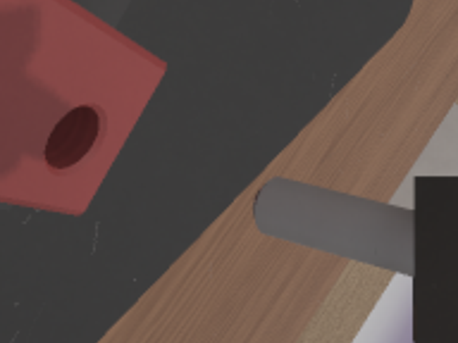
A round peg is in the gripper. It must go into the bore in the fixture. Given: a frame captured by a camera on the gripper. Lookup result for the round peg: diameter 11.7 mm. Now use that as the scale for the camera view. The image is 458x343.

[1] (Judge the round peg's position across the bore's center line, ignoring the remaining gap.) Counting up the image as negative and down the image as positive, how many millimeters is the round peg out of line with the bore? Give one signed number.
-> -8.1 mm
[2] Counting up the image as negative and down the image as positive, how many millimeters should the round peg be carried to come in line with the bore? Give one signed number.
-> +8.1 mm
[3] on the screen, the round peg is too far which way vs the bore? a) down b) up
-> b
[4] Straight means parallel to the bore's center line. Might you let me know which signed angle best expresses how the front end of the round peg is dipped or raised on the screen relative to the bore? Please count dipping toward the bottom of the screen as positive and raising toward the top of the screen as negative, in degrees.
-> +12°
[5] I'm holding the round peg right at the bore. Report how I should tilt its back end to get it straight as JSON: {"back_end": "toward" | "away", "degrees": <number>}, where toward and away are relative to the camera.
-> {"back_end": "away", "degrees": 14}
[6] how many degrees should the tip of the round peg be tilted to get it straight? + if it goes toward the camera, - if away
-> +14°
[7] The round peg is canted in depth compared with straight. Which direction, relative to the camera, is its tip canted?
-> Away from the camera
